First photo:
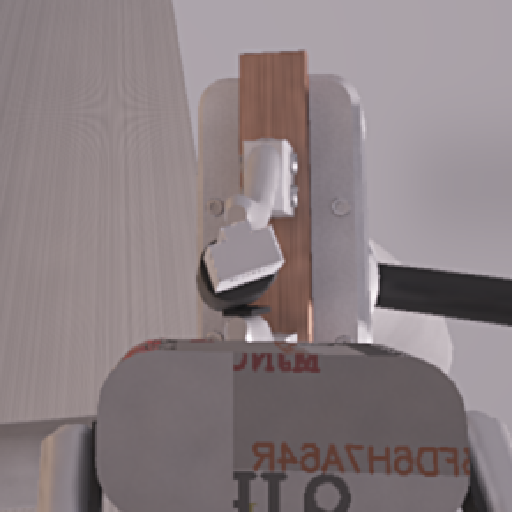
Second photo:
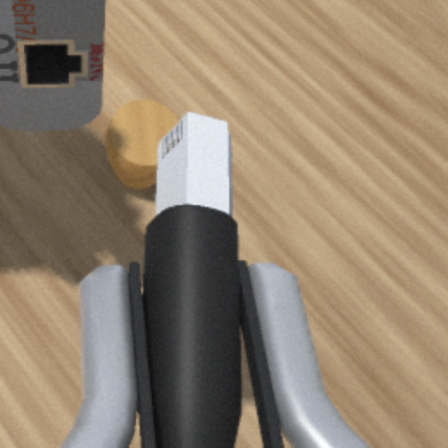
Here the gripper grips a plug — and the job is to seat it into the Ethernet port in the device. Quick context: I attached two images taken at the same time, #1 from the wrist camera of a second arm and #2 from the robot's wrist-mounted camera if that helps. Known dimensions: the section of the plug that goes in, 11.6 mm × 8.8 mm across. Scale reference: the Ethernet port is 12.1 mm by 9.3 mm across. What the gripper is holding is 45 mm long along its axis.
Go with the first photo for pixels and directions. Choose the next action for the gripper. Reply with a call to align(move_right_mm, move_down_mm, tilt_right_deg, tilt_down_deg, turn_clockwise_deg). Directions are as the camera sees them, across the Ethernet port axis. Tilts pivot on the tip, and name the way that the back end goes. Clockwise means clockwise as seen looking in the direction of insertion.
align(1.2, 22.8, 1, -7, -19)
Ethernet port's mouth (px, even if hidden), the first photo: [261, 404]
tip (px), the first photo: [245, 253]
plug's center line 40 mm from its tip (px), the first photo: [230, 280]
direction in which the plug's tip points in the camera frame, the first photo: [-0.03, -0.31, -0.95]
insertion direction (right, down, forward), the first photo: [-0.05, -0.20, -0.98]
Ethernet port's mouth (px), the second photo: [47, 64]
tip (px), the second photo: [192, 131]
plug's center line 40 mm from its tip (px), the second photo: [189, 411]
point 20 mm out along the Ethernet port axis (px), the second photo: [47, 176]
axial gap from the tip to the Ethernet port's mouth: 12 mm
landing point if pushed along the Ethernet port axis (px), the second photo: [184, 67]
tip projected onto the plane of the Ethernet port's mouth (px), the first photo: [249, 252]

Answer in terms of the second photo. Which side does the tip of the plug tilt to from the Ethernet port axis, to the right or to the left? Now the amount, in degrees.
right, 7°

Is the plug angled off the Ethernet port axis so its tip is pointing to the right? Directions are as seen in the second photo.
yes
